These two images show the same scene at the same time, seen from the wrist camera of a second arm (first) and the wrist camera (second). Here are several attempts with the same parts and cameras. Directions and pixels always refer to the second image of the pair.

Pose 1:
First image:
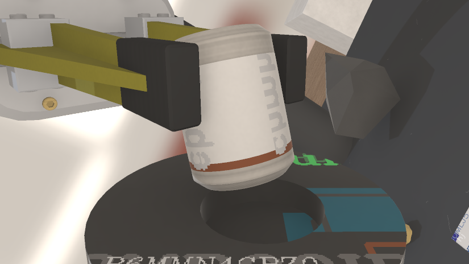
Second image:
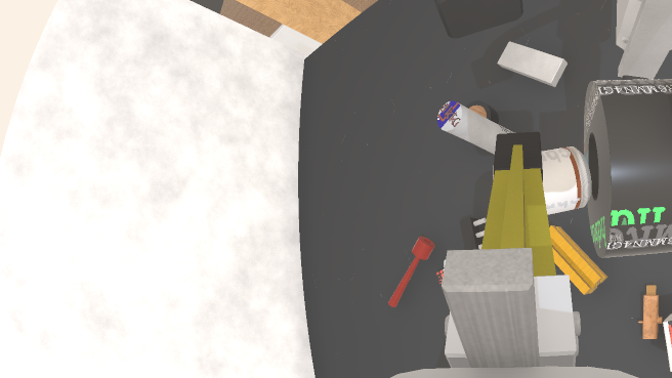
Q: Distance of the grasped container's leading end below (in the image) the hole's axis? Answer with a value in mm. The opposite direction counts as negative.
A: 3.2

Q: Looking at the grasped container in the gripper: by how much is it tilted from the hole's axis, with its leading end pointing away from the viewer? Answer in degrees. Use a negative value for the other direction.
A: 13

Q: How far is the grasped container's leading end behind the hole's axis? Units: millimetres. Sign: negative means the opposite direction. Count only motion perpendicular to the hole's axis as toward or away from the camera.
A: -4.3

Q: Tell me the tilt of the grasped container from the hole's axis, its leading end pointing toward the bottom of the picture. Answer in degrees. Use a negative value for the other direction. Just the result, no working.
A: -7

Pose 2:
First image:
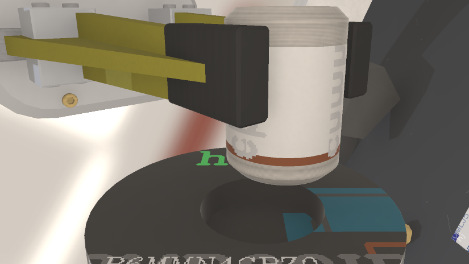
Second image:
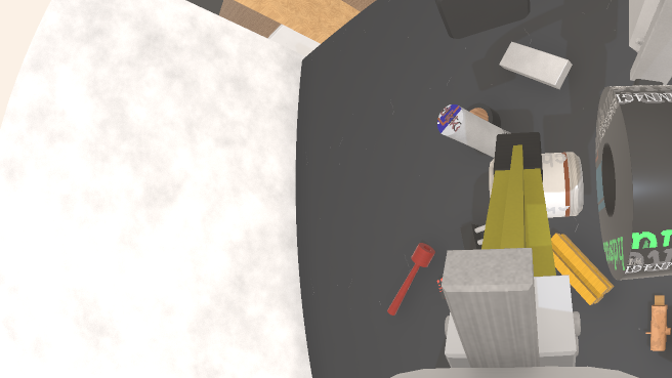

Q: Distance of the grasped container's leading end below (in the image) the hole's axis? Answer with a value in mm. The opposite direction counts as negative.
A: 0.7

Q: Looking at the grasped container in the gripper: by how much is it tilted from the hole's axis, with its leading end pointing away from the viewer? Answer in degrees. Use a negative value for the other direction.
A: 0

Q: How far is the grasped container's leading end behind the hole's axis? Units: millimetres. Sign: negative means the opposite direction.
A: 3.8

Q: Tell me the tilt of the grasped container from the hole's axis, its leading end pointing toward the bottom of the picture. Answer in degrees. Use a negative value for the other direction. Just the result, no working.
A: 0

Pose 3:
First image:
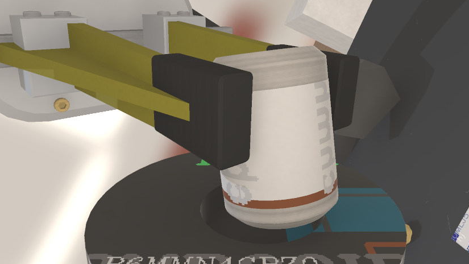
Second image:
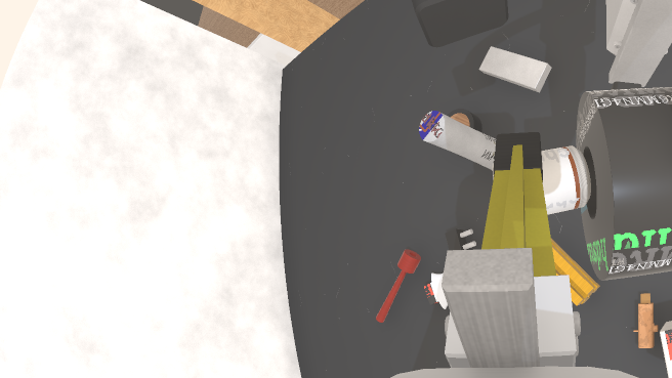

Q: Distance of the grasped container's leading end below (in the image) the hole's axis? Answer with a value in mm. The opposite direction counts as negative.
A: -2.9

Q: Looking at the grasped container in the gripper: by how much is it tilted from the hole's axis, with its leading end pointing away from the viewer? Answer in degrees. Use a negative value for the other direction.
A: 8

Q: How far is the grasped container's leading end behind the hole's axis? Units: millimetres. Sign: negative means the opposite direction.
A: 4.4

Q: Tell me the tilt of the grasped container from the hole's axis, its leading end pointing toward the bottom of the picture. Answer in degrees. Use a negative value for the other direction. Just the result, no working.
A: -6
